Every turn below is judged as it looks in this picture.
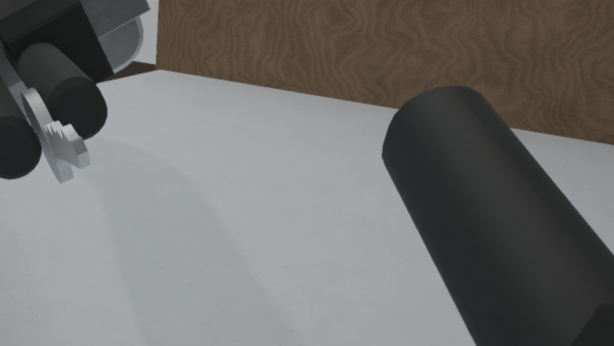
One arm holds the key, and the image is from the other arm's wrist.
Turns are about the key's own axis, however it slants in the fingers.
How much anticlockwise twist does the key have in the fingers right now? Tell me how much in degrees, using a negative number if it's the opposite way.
-6
